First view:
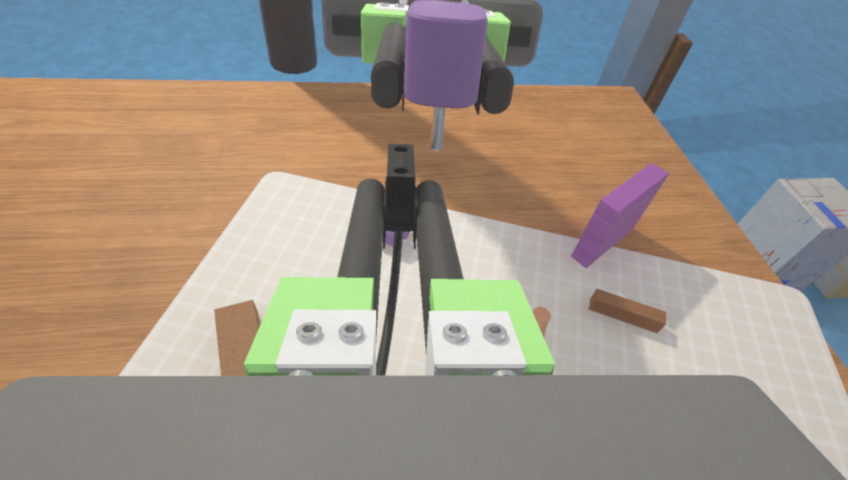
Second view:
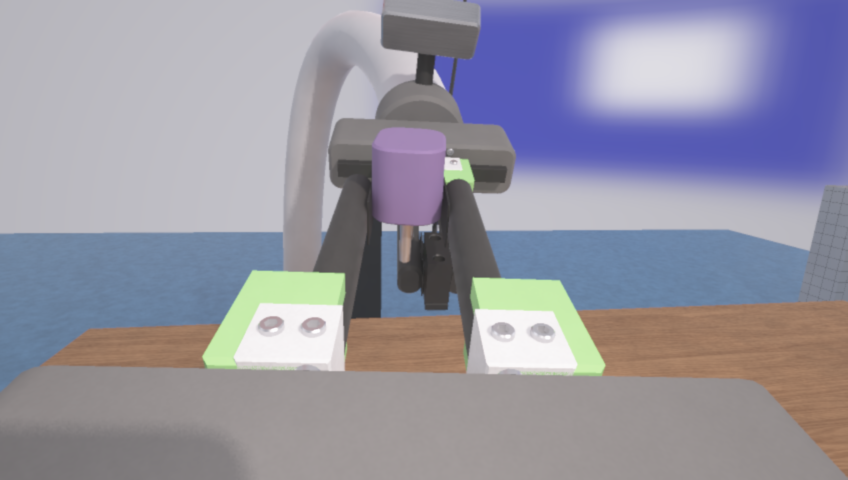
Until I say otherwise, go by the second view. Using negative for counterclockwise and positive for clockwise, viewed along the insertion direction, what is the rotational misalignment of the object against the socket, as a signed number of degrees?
+6°
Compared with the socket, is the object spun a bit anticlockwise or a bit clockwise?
clockwise
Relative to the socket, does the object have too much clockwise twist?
Yes.
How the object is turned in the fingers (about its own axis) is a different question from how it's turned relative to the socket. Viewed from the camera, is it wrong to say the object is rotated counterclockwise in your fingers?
Yes
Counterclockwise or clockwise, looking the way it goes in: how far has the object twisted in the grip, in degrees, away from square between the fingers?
clockwise, 4 degrees
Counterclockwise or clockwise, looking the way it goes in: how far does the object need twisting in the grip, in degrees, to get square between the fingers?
counterclockwise, 4 degrees
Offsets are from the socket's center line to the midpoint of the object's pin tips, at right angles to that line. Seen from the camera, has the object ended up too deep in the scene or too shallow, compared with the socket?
Too shallow
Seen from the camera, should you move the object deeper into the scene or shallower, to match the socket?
Deeper
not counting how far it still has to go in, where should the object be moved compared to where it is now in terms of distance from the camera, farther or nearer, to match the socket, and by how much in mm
farther, 12 mm
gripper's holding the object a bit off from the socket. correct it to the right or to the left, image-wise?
to the right
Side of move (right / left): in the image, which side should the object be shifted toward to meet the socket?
Right
